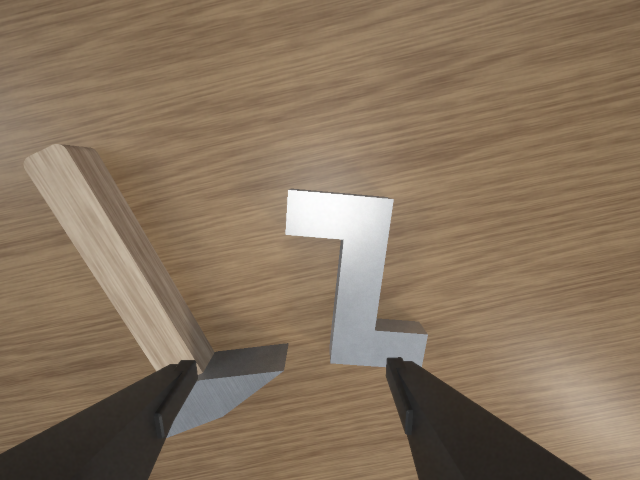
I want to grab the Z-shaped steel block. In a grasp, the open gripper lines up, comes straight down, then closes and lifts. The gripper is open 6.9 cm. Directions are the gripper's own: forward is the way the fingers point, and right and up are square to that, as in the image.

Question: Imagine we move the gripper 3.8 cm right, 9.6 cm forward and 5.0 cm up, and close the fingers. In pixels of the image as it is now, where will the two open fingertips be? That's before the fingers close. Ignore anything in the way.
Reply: [308, 204] and [413, 203]

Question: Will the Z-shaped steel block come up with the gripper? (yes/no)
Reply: no

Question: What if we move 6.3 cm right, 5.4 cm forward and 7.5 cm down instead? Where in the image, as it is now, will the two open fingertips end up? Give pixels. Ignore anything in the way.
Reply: [350, 415] and [463, 413]

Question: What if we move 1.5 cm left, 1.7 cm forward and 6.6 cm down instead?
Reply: [195, 466] and [340, 464]
